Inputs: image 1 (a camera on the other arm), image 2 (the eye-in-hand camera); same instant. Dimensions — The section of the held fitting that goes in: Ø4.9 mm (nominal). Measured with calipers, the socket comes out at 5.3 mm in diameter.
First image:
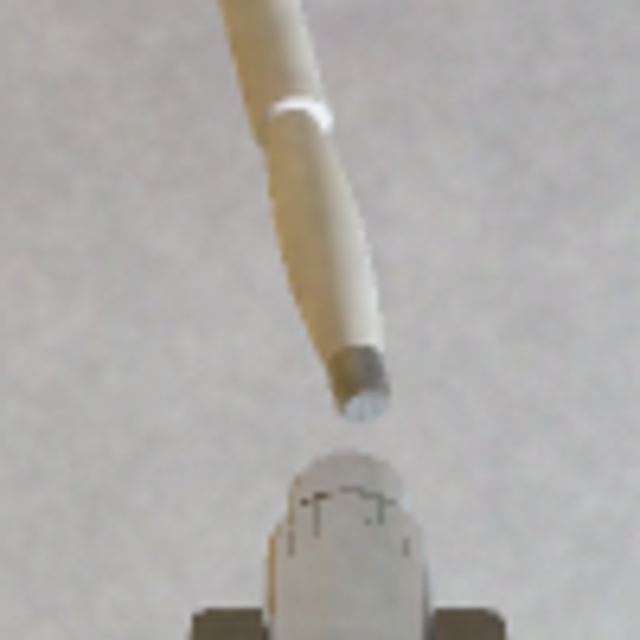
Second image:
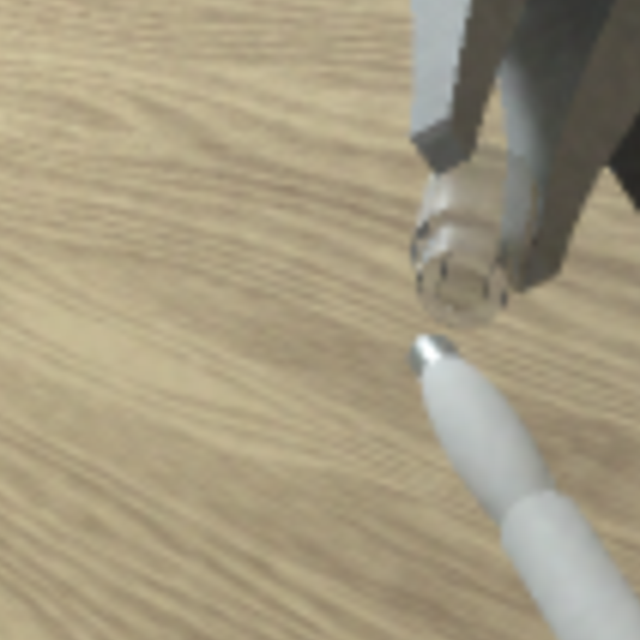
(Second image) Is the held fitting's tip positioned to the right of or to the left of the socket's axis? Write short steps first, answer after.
Tip at (430, 353), socket at (462, 289)
Gap along the axis ≈ 14.4 mm
Pushed straight in, it lands at (446, 283)
Its miss has a component of 17.2 px to the left
Scale that way ≈ 9.7 px/mm
Offset = 17.2 / 9.7 = 1.8 mm
Answer: left
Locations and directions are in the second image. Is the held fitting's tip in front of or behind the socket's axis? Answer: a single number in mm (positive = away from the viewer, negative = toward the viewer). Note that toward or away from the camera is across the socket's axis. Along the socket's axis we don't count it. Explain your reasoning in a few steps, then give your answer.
The second image: tip at (430, 353), socket at (462, 289)
The first image: tip at (365, 407), socket at (348, 500)
Let g be the gap along the axis, d the offset away from the second image's camera, and s the offset to the right in the second image
s ≈ -1.8 mm
In the second image it looks 6.8 mm out along the axis: 0.49 g + 0.87 d + 0.01 s = 6.8
In the first image it looks 7.9 mm out along the axis: 0.61 g - 0.56 d + 0.57 s = 7.9
Solving: g = 14.4 mm, d = -0.3 mm
Answer: -0.3
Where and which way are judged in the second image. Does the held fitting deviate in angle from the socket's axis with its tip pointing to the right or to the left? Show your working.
Tip at (430, 353)
30 mm back along its center line: (532, 514)
If it were straight, that would be at (390, 526)
The difference has a component of 136.1 px to the right
At about 11.49 px/mm, that's 136.1 / 11.49 = 11.8 mm
Its tail end leans asin(11.8 / 30) = 23° that way, so its tip points to the left
Answer: left
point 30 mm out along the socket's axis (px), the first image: (349, 299)
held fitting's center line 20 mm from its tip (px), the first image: (318, 227)
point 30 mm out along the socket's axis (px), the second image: (428, 444)
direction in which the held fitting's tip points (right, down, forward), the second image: [-0.37, -0.55, 0.75]
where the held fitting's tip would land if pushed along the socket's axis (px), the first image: (366, 510)
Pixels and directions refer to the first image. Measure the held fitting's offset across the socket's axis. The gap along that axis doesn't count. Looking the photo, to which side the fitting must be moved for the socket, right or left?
Left
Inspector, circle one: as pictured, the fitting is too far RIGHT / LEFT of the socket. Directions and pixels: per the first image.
Right
